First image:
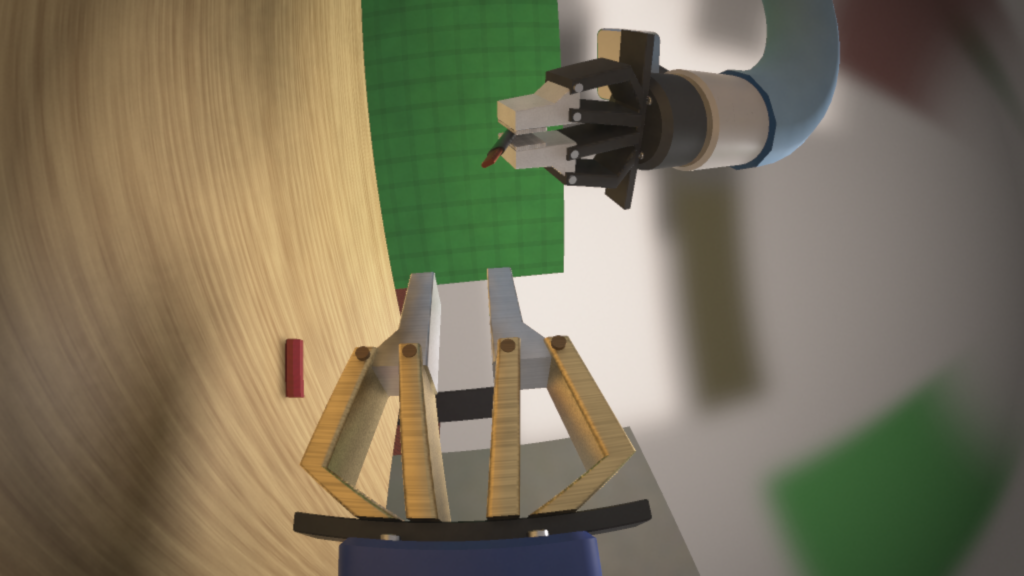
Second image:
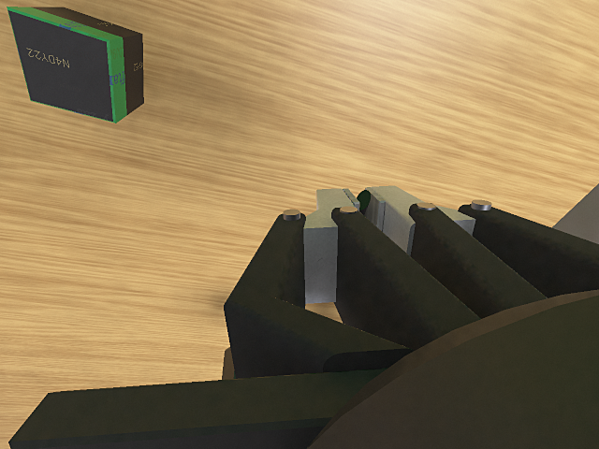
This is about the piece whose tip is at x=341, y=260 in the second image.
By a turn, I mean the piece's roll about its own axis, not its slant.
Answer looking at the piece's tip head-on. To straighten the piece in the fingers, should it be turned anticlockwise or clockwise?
clockwise
